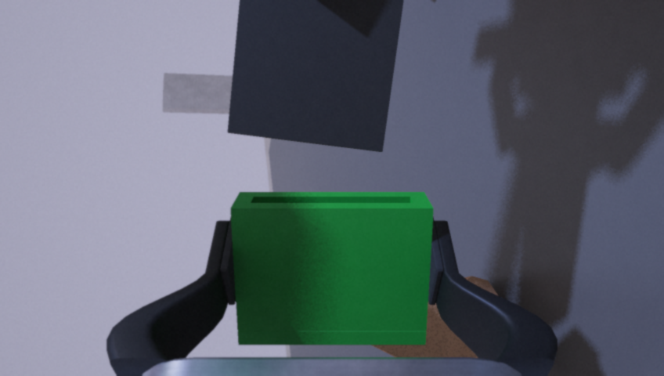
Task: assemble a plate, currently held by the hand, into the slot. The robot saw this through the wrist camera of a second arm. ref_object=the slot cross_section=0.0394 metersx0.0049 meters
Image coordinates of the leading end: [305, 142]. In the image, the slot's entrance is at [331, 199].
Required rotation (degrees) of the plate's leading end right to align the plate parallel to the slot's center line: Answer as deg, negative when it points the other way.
+7
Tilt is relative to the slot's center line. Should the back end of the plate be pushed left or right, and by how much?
Left, 7°
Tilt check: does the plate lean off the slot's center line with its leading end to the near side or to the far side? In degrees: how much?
Near side, 7°
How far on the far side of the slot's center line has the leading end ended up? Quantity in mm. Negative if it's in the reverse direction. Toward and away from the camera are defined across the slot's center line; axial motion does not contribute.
+6.9
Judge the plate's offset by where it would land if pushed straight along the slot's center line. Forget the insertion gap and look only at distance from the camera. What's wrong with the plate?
Too far from the camera.
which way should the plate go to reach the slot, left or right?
right
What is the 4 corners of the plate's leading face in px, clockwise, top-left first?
[227, 132], [230, 132], [381, 150], [382, 152]
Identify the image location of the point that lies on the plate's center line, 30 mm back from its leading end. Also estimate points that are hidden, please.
[319, 19]
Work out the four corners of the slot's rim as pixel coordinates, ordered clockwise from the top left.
[253, 196], [410, 196], [413, 202], [250, 202]
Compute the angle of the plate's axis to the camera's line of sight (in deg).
85°
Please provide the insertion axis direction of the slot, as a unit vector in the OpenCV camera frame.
[0.00, 0.96, 0.29]
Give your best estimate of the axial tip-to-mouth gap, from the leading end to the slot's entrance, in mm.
13.1 mm
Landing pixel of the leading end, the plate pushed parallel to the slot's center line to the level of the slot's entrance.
[306, 191]
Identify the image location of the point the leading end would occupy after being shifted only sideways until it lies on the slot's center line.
[331, 147]
